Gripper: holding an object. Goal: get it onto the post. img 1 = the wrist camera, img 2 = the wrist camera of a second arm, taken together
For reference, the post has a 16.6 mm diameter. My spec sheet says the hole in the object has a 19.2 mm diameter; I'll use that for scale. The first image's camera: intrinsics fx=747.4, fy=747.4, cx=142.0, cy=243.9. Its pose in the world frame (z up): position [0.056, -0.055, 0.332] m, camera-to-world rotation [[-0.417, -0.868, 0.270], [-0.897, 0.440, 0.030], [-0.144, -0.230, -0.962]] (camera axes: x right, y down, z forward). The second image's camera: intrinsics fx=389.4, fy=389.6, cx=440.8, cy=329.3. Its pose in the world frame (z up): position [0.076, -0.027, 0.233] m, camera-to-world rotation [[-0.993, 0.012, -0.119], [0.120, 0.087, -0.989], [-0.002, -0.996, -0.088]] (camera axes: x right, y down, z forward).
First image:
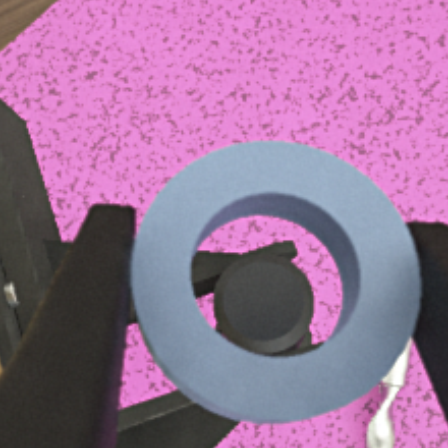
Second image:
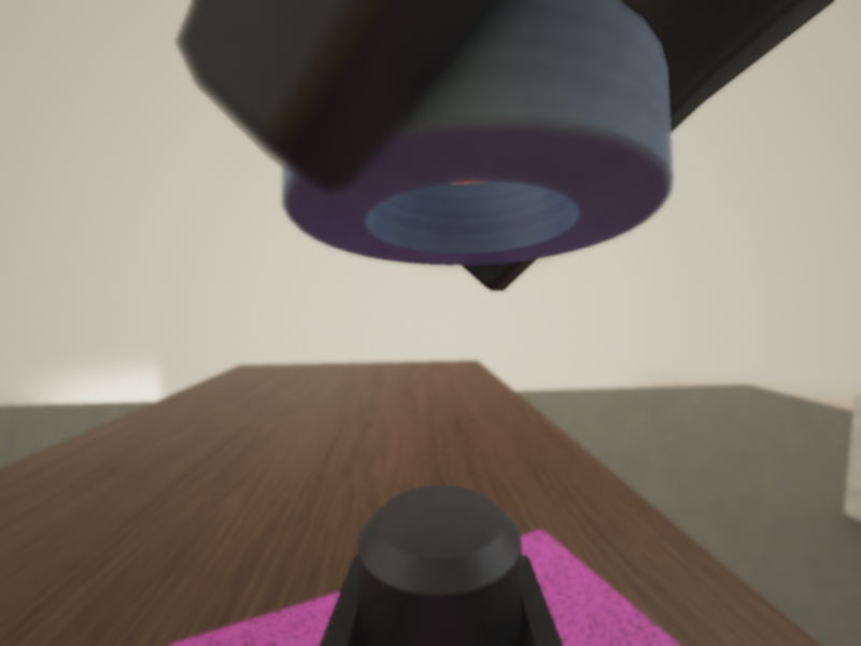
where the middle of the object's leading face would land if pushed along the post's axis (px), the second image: [471, 522]
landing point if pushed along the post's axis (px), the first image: [262, 322]
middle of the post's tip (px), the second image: [439, 516]
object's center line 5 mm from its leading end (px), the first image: [270, 279]
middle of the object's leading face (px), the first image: [264, 289]
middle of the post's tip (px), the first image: [263, 300]
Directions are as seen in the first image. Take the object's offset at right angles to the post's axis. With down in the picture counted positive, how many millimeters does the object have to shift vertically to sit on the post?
-3.4 mm
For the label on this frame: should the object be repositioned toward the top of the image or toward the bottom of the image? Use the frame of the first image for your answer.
Top
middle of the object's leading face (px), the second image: [470, 226]
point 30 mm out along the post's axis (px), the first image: [264, 260]
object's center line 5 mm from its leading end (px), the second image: [469, 174]
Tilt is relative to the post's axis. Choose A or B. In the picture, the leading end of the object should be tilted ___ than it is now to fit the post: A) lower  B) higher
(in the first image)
B
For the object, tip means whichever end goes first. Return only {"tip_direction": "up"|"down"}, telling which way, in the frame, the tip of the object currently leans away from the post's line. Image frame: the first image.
{"tip_direction": "down"}
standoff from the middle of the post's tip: 28.9 mm
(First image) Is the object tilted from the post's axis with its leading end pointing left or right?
left
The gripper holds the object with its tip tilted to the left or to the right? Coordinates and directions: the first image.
The tip is tilted to the left.
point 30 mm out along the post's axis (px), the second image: [435, 217]
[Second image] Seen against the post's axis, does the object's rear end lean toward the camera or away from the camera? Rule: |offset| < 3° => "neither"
away
